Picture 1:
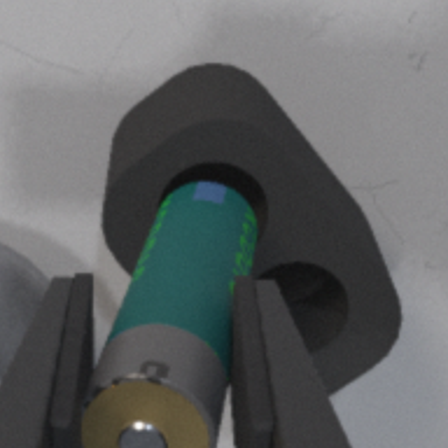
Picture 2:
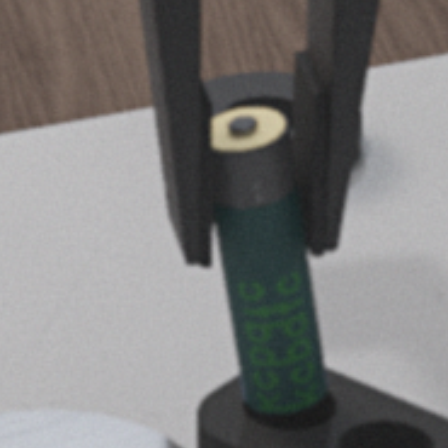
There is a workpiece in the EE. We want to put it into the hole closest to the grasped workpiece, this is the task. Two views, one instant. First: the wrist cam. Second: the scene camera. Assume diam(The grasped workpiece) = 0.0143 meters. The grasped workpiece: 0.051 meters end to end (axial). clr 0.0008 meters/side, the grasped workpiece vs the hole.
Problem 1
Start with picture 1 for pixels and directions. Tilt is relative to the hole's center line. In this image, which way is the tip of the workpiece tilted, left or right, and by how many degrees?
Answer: Right, 9 degrees
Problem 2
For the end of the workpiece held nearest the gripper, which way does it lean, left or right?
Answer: left
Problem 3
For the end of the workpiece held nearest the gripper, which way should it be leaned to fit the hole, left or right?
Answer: right
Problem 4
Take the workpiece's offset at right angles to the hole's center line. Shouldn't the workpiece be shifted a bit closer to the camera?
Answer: Yes
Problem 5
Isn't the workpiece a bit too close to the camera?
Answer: No
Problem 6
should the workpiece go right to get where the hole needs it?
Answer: yes
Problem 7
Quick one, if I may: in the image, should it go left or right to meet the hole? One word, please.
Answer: right
